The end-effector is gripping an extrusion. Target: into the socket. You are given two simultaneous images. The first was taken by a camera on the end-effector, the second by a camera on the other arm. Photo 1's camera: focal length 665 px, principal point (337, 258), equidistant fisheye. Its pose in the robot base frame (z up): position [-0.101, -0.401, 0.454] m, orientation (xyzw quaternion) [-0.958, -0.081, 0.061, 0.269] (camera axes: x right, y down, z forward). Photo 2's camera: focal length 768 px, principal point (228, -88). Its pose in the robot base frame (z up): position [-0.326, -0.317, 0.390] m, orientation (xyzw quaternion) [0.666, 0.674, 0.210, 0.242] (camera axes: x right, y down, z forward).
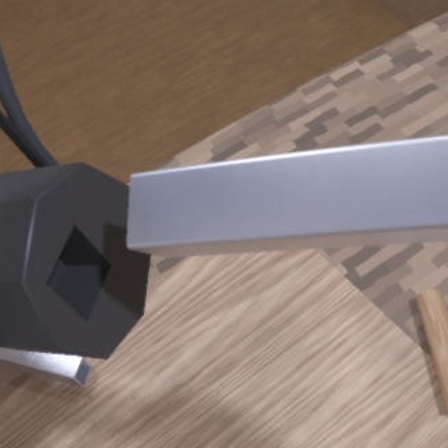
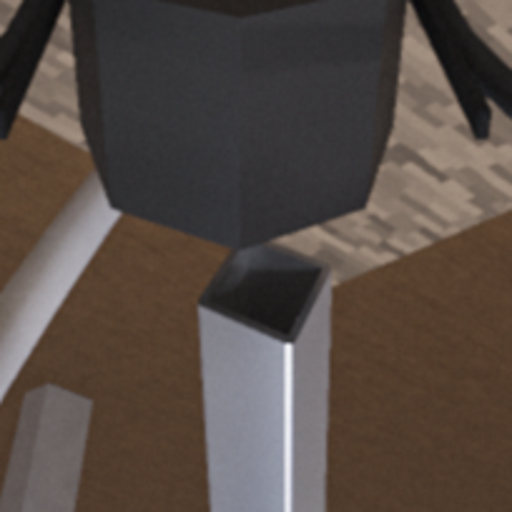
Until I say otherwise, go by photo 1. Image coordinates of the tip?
(151, 217)
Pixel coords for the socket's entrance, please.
(80, 273)
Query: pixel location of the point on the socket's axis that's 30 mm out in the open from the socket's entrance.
(162, 274)
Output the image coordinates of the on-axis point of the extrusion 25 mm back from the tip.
(231, 209)
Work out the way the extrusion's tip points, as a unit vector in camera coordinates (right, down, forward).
[-0.93, 0.05, 0.35]
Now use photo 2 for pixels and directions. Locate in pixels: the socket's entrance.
(203, 139)
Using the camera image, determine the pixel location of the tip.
(266, 284)
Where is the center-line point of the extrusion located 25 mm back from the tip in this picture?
(267, 374)
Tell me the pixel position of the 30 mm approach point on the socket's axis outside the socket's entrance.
(205, 255)
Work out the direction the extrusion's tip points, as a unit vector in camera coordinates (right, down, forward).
[-0.03, -0.92, -0.38]
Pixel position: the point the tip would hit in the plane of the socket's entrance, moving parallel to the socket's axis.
(269, 175)
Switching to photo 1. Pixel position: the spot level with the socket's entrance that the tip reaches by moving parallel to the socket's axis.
(78, 221)
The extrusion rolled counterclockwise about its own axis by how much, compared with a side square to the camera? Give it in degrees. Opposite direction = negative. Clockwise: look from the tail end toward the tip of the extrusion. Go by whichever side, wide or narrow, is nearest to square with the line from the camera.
-14
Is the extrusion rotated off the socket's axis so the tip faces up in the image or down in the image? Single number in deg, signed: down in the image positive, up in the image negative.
+2
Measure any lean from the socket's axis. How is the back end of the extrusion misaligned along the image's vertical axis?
Tilted up
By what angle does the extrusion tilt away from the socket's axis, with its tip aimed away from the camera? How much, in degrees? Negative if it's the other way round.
0
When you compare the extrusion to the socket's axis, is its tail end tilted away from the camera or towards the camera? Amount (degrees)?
0°
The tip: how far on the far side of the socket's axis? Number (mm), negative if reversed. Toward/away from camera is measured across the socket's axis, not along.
-0.4
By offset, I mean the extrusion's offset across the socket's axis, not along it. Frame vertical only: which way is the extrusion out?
Toward the top
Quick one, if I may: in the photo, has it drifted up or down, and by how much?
Up, 15.4 mm
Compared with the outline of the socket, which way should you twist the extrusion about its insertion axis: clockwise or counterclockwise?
Twist it clockwise.
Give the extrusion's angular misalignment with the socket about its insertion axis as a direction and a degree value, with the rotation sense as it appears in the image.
anticlockwise 28 deg
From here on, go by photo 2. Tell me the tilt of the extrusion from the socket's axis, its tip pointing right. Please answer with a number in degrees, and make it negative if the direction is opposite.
-2
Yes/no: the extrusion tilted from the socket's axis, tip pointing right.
no
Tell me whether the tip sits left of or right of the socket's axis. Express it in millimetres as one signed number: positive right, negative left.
+12.1
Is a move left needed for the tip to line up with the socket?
yes
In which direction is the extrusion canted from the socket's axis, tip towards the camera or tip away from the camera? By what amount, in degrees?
1° away
